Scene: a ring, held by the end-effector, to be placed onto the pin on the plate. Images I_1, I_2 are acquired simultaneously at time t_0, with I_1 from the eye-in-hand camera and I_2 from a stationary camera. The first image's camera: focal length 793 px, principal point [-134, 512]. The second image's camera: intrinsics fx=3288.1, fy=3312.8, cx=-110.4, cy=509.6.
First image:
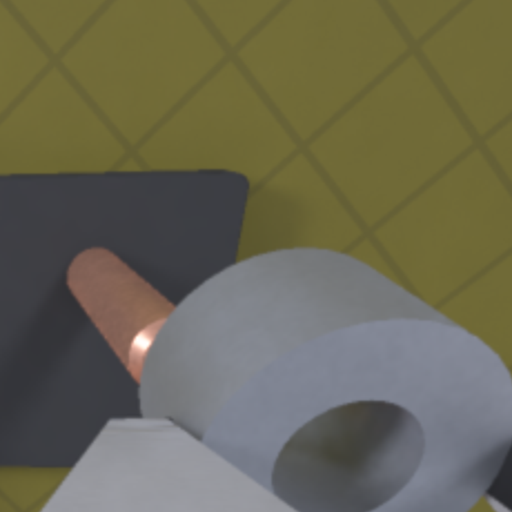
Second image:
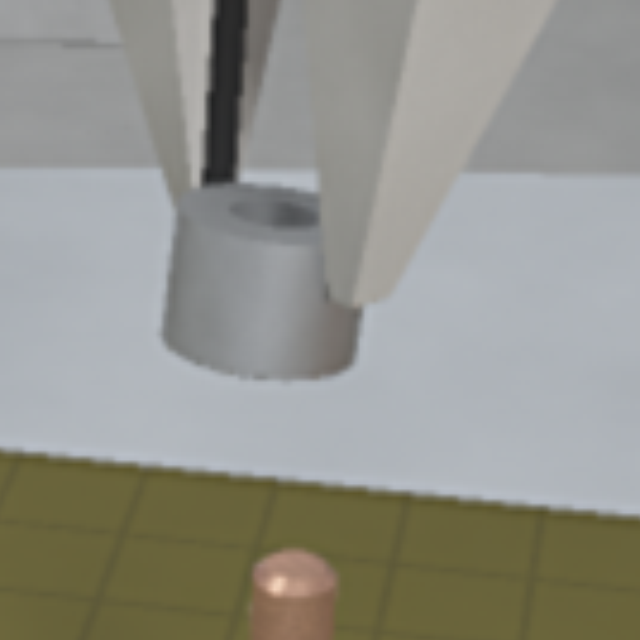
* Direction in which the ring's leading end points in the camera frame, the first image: [0.04, -0.57, 0.82]
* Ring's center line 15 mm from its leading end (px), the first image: [333, 448]
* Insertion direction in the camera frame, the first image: [0.08, -0.46, 0.89]
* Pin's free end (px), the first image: [170, 358]
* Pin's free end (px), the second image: [295, 565]
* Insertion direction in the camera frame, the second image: [0.01, 0.88, 0.47]

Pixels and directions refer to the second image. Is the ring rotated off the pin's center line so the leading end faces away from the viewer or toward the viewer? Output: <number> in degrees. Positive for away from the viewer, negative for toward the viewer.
-6

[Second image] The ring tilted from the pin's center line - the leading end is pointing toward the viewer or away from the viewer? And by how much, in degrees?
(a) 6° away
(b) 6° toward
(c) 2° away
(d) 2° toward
b

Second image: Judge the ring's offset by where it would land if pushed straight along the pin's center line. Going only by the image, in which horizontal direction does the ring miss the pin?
Leftward
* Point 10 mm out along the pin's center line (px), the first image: [190, 380]
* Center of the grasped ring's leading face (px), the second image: [257, 347]
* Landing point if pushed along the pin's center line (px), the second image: [246, 585]
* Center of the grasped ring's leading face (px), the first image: [266, 372]
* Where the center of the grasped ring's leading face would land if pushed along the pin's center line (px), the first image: [174, 297]
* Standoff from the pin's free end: 34.3 mm
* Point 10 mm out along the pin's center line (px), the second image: [299, 498]

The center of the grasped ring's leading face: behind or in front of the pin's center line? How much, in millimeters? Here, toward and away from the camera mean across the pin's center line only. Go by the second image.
In front, 6.0 mm

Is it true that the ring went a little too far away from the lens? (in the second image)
No
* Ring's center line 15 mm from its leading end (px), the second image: [273, 233]

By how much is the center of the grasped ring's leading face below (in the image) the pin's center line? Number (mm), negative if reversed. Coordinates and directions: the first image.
-8.7

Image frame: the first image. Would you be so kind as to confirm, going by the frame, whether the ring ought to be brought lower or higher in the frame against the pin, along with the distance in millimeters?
Lower, 8.7 mm
